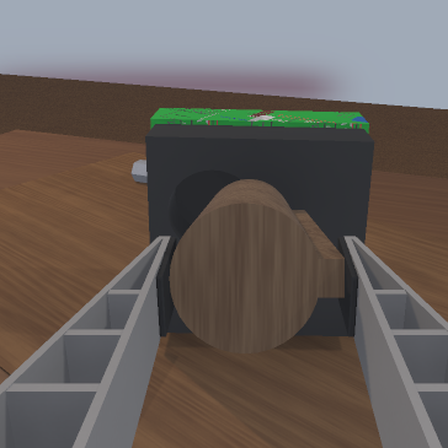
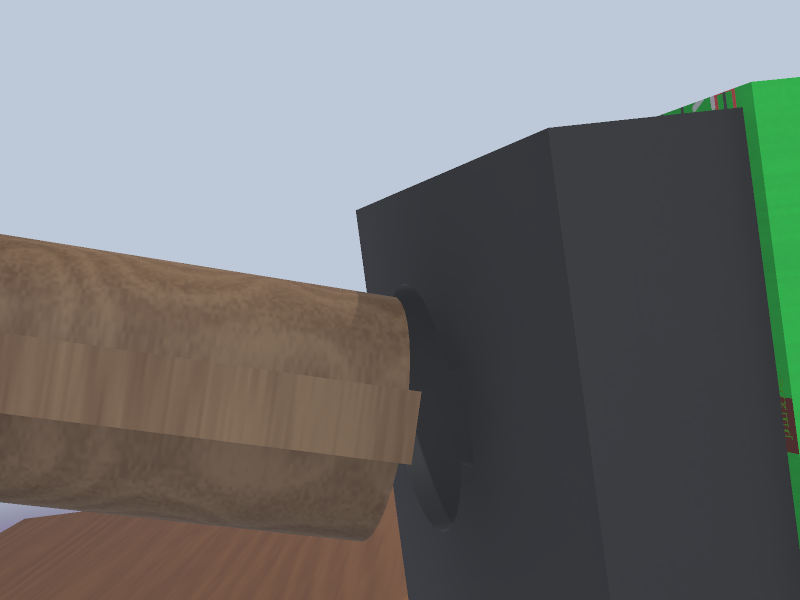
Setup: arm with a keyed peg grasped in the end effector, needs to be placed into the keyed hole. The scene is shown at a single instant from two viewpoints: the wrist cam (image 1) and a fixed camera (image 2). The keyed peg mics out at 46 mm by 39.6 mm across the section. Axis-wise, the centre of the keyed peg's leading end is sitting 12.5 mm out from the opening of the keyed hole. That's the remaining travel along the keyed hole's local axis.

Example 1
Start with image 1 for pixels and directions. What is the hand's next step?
Tilt the keyed peg's rear end 16° further from the camera, pivoting on its tip. Shift the keyed peg 17.6 mm to the left and 3.4 mm further from the camera. Then push it straight in.
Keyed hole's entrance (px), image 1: (213, 212)
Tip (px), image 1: (249, 221)
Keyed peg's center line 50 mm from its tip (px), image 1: (247, 240)
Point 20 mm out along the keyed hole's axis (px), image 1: (209, 230)
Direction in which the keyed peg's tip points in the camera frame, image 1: [-0.01, -0.01, 1.00]
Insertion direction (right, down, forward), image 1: [0.00, -0.29, 0.96]
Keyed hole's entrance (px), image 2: (421, 407)
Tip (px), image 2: (374, 417)
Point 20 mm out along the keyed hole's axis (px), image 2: (311, 425)
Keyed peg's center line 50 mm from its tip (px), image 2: (57, 374)
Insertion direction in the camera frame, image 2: [0.96, -0.13, 0.24]
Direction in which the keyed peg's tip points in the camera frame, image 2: [0.96, 0.15, 0.24]
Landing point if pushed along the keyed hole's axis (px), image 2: (447, 405)
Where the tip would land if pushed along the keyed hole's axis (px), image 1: (249, 210)
